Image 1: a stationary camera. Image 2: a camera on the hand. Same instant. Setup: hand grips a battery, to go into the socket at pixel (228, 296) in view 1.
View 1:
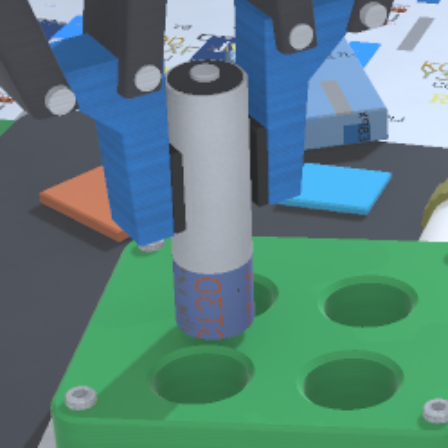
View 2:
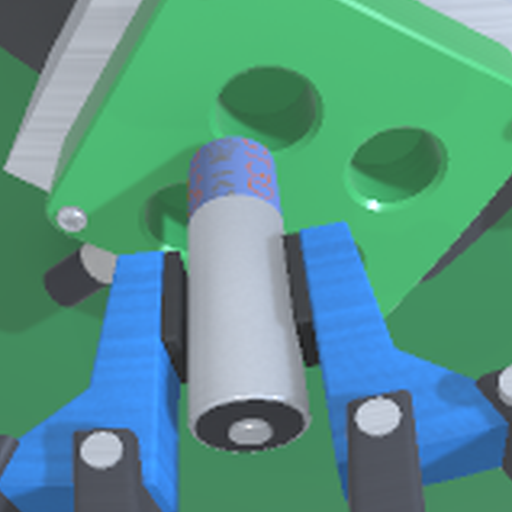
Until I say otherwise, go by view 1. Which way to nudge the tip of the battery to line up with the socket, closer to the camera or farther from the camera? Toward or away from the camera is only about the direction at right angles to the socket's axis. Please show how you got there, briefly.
View 1: tip at [215, 318], socket at [228, 296]
View 2: tip at [232, 168], socket at [266, 115]
Let g be the gap along the axis, d the offset away from view 1's camera, and s the offset to the right in view 1
s ≈ -2.8 mm
In view 1 it looks -3.9 mm out along the axis: 0.86 g + 0.51 d = -3.9
In view 2 it looks 8.3 mm out along the axis: 0.55 g - 0.77 d + 0.33 s = 8.3
Solving: g = 1.8 mm, d = -10.7 mm
=> farther

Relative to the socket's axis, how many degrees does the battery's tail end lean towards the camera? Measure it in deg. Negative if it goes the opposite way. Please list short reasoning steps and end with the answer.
Tip at [215, 318]
50 mm back along its center line: [205, 76]
If it were straight, that would be at [196, 70]
The difference has a component of 6.4 px closer to the camera
At about 2.38 px/mm, that's 6.4 / 2.38 = 2.7 mm
Its tail end leans asin(2.7 / 50) = 3° that way, so its tip points farther from the camera
=> 3

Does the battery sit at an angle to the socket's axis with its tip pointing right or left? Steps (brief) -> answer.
Tip at [215, 318]
50 mm back along its center line: [205, 76]
If it were straight, that would be at [196, 70]
The difference has a component of 8.5 px right
At about 5.92 px/mm, that's 8.5 / 5.92 = 1.4 mm
Its tail end leans asin(1.4 / 50) = 2° that way, so its tip points left
=> left
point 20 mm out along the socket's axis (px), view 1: [221, 203]
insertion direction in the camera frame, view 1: [0.01, 0.90, 0.44]
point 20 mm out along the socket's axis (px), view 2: [275, 190]
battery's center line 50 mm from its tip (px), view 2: [250, 427]
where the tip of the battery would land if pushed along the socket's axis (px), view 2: [231, 162]
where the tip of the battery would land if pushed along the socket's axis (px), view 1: [215, 327]

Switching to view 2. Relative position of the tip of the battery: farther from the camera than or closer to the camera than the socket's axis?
farther

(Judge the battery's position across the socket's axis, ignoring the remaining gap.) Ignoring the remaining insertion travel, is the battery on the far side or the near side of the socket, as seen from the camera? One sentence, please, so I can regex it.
It is on the far side.
